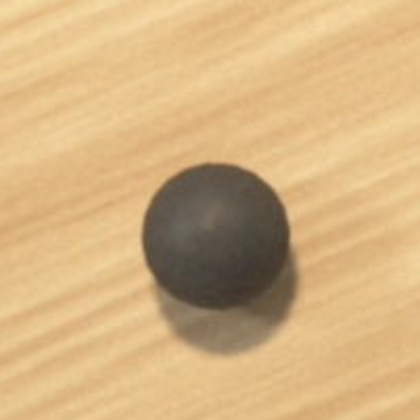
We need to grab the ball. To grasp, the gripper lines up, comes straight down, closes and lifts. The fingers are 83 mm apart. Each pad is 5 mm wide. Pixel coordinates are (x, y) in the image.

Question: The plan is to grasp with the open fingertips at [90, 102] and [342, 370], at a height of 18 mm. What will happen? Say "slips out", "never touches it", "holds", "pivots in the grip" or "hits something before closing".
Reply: holds
